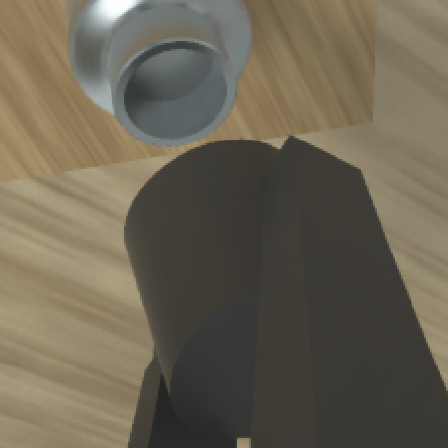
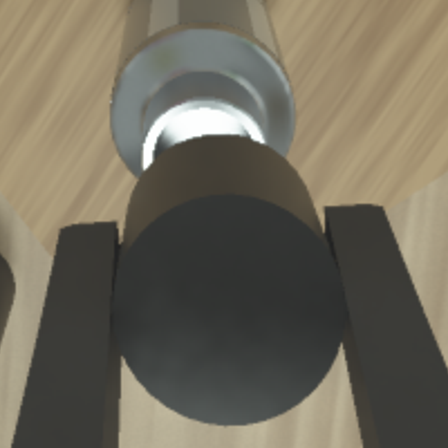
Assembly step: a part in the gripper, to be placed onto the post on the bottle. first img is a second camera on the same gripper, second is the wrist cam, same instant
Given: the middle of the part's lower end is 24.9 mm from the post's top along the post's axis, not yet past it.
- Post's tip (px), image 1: (176, 95)
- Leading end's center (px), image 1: (215, 213)
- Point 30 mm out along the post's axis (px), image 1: (213, 225)
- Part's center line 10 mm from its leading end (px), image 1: (240, 271)
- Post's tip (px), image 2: (204, 159)
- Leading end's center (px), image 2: (220, 227)
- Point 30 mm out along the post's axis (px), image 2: (209, 268)
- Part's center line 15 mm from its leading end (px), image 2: (225, 279)
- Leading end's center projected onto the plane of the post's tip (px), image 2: (214, 143)
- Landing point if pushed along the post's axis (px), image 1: (184, 108)
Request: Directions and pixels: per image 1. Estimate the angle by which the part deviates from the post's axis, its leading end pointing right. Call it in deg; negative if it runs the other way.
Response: -5
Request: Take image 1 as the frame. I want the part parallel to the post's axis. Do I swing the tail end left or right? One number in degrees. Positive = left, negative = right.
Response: 5
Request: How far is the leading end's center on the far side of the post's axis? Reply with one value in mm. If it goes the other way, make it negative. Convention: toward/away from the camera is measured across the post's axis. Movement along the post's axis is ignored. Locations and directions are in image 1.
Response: 2.8
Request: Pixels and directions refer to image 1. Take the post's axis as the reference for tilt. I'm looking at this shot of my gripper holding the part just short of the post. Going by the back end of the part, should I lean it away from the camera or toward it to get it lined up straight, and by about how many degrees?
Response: Toward the camera, 5°
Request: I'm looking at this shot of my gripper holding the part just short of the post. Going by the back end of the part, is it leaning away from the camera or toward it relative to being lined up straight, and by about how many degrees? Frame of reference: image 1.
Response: Away from the camera, 5°
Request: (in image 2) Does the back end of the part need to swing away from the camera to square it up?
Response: Yes
